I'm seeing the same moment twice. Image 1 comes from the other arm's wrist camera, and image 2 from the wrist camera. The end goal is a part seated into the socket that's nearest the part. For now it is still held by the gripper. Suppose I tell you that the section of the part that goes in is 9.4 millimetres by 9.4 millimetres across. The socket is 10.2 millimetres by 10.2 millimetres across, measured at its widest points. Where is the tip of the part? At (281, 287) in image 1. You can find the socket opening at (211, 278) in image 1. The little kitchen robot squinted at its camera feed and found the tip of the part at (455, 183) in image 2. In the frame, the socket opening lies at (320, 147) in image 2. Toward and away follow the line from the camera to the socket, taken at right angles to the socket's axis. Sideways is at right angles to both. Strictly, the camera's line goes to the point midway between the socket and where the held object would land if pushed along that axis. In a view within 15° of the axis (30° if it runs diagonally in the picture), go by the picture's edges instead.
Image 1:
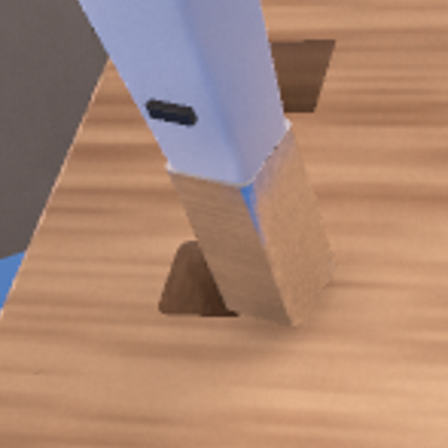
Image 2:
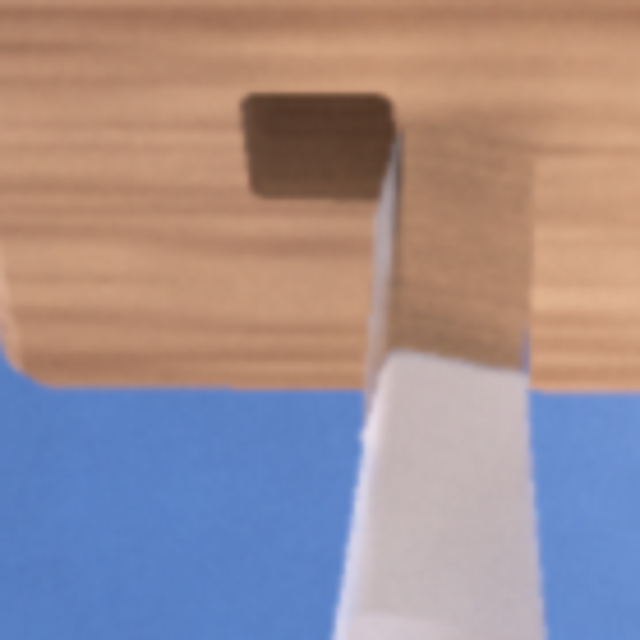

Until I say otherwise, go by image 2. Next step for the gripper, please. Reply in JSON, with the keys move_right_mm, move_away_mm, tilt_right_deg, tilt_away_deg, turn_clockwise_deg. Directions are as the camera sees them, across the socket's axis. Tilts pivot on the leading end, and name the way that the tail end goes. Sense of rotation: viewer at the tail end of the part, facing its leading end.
{"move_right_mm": -9.1, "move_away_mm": -1.2, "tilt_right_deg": 0, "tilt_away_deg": 3, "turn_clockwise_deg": -14}
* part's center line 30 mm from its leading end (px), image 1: (198, 65)
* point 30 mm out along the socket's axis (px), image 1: (111, 75)
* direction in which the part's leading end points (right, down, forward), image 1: [0.17, 0.61, 0.78]
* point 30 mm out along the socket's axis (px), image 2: (296, 505)
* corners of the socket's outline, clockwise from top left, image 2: (238, 91), (393, 92), (399, 201), (250, 200)
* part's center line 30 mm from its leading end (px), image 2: (440, 525)
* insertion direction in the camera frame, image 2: [0.02, -0.86, 0.51]
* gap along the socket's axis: 1 mm
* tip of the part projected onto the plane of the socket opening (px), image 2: (455, 168)
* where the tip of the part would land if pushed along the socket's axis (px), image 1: (285, 295)
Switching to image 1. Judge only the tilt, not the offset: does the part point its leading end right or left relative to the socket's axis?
left
